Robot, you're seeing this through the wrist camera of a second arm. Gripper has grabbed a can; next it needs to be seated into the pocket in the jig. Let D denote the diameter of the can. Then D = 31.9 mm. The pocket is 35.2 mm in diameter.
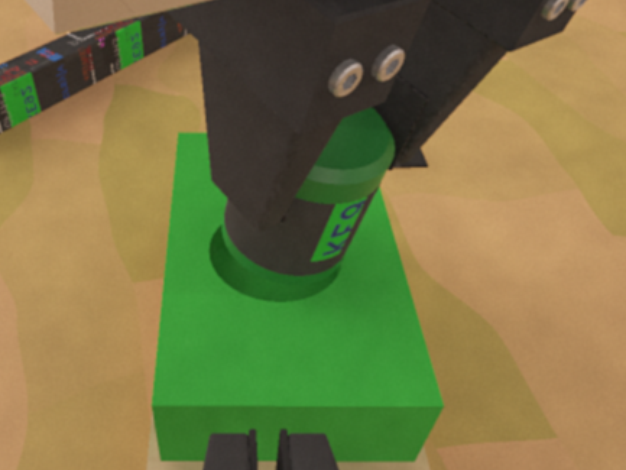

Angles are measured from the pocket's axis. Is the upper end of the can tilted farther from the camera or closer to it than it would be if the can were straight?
closer
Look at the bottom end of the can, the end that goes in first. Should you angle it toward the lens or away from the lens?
toward
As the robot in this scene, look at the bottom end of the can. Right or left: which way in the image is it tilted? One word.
left
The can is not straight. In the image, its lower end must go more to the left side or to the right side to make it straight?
right
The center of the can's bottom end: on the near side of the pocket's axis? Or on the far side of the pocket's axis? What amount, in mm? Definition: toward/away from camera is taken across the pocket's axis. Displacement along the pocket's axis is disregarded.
0.2 mm to the near side
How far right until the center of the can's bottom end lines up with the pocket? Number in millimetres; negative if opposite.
-1.3
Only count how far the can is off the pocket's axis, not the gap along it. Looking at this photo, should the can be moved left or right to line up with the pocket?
It should be moved left.
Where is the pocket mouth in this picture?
[275, 250]
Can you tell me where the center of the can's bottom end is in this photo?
[281, 238]
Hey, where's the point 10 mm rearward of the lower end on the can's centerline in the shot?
[291, 212]
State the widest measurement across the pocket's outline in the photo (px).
134
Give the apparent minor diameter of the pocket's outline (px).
95
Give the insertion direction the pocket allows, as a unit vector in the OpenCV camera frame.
[0.00, 0.70, 0.71]
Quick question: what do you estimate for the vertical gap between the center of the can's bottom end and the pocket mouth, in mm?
4.7
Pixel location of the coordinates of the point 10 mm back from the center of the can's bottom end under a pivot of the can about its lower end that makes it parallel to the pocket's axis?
[284, 209]
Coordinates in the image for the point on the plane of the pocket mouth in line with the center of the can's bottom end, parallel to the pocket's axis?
[280, 251]
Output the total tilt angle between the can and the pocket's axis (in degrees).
10
